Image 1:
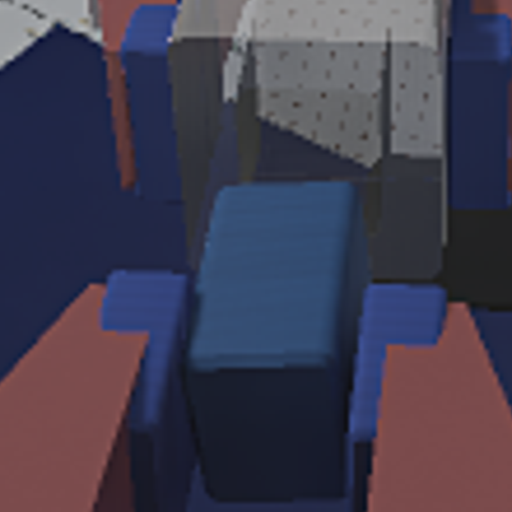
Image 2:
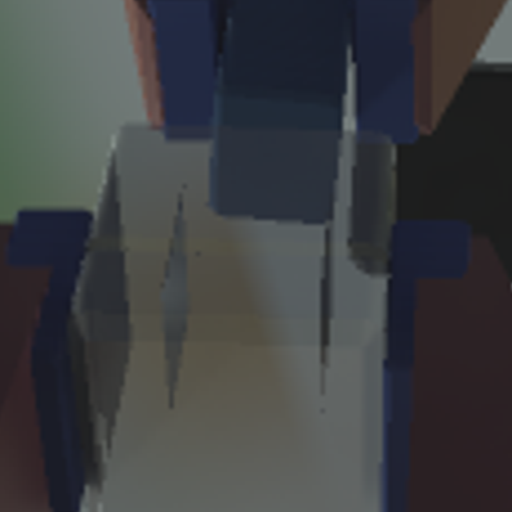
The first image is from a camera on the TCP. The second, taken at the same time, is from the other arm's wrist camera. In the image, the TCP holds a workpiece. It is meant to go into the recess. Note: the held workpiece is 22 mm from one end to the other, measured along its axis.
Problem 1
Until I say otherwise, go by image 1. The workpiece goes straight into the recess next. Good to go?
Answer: No. Twist the workpiece 5 degrees clockwise, as seen from its tail end. Then slide it straight in.
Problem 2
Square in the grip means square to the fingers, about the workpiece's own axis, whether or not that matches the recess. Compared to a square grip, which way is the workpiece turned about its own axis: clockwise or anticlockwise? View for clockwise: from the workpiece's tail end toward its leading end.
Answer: Anticlockwise
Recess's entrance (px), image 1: [310, 164]
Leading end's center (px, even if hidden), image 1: [299, 250]
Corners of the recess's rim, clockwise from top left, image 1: [233, 88], [379, 91], [383, 237], [244, 233]
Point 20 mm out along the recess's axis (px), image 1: [285, 311]
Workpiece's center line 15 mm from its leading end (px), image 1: [279, 371]
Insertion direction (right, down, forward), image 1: [0.00, -0.56, 0.83]
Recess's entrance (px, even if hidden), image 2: [258, 249]
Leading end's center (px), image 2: [274, 162]
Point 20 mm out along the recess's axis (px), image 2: [277, 110]
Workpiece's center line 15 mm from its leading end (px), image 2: [287, 66]
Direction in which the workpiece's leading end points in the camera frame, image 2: [0.00, 0.55, -0.83]
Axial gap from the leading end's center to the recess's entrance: 12.5 mm
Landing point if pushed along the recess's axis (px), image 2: [262, 251]
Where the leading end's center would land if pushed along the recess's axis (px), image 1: [313, 162]
